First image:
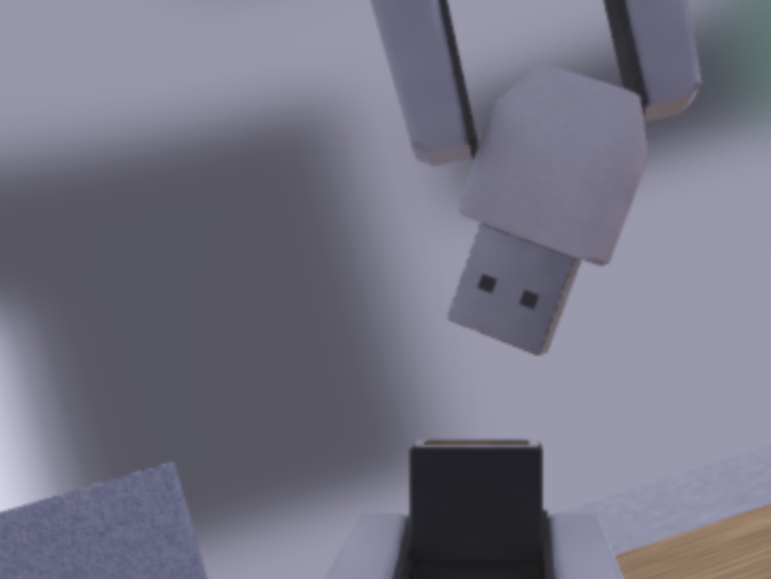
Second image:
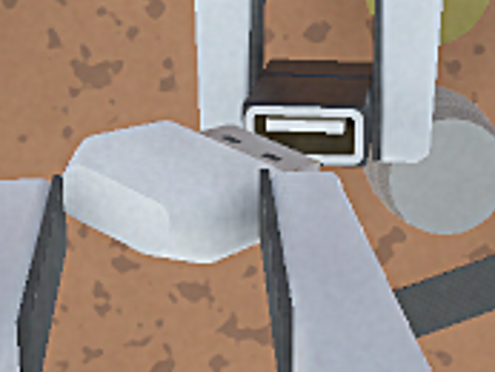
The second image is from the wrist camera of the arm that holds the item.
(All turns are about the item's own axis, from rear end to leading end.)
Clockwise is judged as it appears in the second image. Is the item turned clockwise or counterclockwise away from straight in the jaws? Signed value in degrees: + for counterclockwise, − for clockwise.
-19

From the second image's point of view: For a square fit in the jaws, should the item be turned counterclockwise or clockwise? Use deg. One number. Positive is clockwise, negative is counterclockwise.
-19

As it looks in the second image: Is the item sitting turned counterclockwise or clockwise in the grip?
Clockwise

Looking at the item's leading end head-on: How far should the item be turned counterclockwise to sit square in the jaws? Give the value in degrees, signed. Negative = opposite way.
-19
